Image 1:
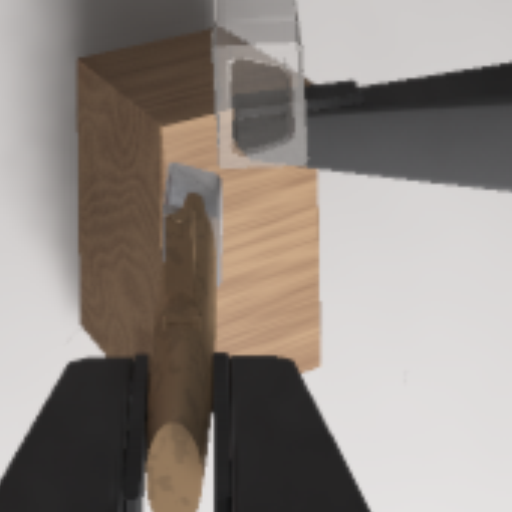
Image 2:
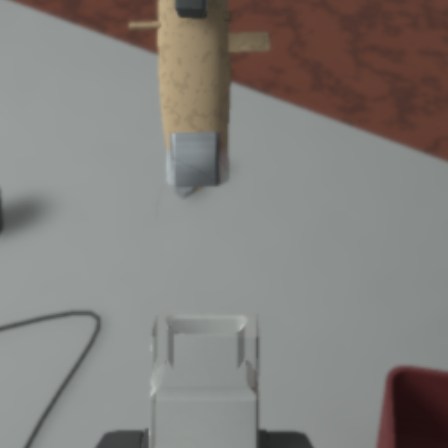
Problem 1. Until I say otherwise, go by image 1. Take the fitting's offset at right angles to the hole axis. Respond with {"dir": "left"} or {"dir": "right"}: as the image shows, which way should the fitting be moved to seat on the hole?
{"dir": "right"}
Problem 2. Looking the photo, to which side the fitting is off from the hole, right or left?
Left
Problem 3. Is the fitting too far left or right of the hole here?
left
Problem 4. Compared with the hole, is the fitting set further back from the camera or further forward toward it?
Further back
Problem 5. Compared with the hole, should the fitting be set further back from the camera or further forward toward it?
Further forward
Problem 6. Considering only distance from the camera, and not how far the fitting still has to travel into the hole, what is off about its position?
It is too far from the camera
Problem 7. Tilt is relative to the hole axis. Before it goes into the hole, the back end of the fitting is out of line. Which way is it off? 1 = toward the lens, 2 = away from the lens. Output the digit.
2
